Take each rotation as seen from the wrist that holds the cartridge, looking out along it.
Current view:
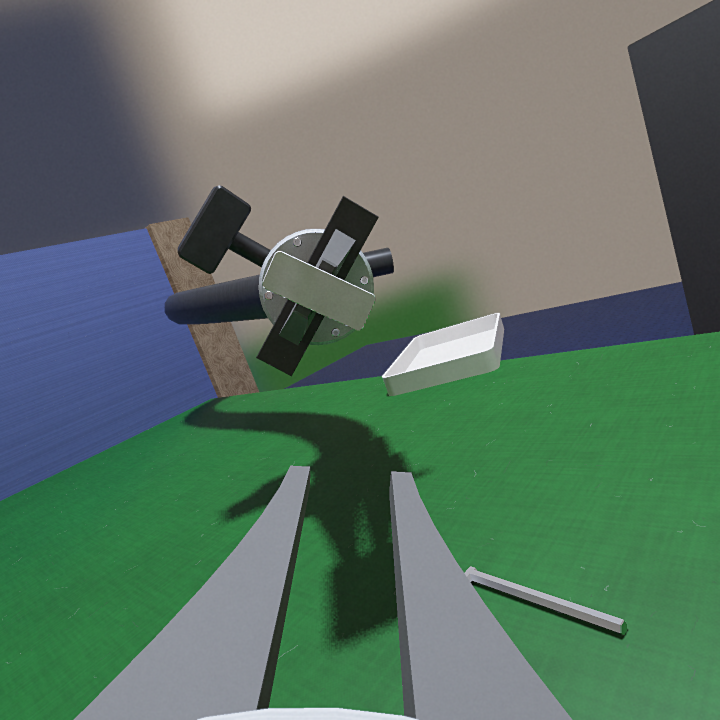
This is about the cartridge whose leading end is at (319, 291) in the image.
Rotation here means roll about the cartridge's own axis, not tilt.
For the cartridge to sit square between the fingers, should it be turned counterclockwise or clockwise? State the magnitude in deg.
4.5° counterclockwise
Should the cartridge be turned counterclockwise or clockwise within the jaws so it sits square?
Counterclockwise
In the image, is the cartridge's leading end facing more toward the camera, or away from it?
Toward
